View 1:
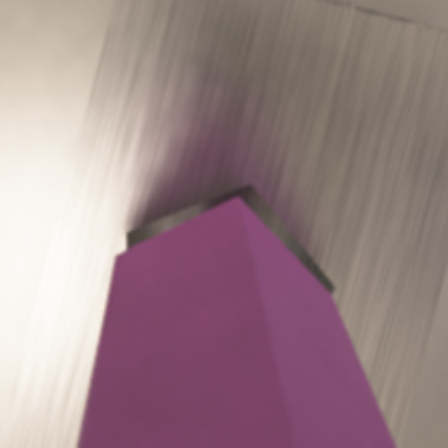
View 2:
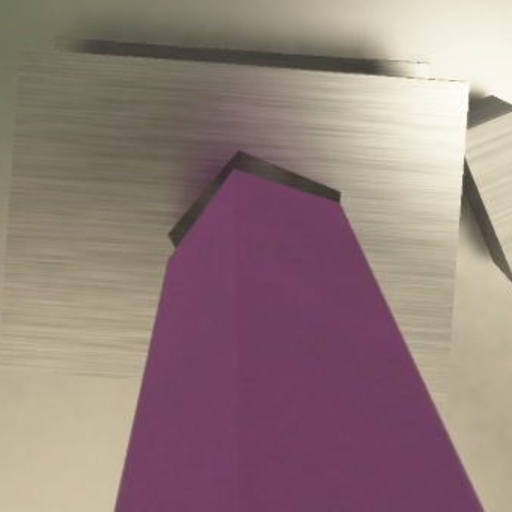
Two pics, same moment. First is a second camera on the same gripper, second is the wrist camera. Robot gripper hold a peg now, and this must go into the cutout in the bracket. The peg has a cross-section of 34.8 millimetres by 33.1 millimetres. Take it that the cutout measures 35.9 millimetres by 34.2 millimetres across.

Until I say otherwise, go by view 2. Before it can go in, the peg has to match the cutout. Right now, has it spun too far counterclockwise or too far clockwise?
counterclockwise
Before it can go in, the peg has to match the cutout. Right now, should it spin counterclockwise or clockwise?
clockwise
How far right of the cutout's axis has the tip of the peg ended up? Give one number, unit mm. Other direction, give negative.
0
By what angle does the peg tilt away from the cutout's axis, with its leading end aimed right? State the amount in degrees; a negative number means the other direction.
0
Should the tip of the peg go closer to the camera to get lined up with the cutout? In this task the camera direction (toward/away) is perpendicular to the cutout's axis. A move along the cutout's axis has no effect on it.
Yes
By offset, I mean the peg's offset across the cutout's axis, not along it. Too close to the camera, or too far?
Too far.
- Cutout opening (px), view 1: [221, 294]
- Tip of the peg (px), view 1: [216, 310]
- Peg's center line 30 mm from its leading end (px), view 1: [227, 418]
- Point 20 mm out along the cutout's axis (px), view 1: [228, 354]
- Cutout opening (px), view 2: [261, 241]
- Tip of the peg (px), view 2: [263, 259]
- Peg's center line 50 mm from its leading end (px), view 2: [282, 433]
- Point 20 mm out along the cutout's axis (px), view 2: [266, 287]
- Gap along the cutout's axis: 6 mm
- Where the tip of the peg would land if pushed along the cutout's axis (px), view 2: [261, 247]
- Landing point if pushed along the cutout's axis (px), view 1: [215, 294]
